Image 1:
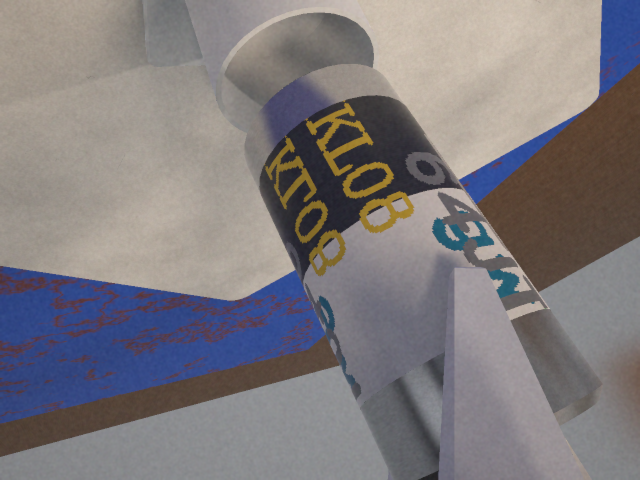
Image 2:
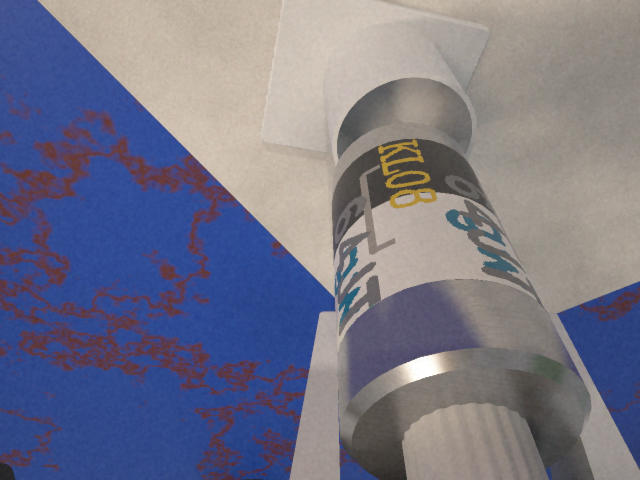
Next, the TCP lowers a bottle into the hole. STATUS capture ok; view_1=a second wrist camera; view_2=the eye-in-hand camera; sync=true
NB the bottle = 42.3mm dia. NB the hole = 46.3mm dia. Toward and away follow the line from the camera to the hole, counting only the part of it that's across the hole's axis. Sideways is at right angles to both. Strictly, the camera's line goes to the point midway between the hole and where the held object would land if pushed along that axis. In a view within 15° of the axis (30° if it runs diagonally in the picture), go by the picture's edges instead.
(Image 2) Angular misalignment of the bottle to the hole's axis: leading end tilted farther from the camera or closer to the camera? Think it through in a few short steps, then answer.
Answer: Leading end at (399, 183)
50 mm back along its center line: (427, 295)
If it were straight, that would be at (438, 308)
The difference has a component of 14.7 px closer to the camera
At about 2.72 px/mm, that's 14.7 / 2.72 = 5.4 mm
Its rear end leans asin(5.4 / 50) = 6° that way, so its leading end points farther from the camera
=> Farther
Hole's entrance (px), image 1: (299, 81)
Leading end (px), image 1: (317, 126)
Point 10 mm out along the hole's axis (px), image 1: (310, 107)
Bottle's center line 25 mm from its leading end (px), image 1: (359, 199)
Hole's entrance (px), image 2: (404, 142)
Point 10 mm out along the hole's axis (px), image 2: (410, 158)
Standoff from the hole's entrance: 21.1 mm
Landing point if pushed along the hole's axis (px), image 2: (387, 147)
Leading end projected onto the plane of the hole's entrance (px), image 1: (293, 68)
